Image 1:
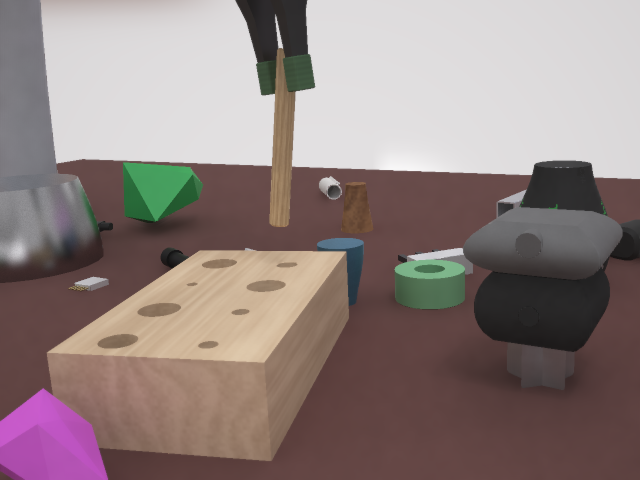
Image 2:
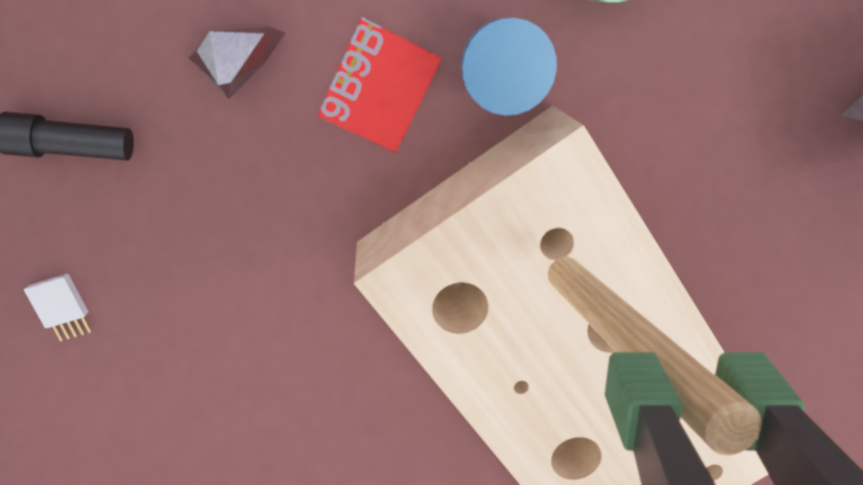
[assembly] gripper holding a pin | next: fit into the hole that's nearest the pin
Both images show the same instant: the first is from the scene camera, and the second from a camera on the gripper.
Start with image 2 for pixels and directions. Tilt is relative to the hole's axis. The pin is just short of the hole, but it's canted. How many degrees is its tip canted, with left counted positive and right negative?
+4°

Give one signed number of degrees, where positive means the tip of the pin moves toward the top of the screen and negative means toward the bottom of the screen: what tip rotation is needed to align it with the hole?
5

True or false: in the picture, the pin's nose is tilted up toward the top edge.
False

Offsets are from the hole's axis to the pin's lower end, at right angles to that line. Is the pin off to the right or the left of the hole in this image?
The left

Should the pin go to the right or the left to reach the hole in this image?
The right

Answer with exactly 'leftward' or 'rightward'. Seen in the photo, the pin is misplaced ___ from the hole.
leftward

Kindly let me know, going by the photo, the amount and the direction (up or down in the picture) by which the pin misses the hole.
Down, 0.9 mm
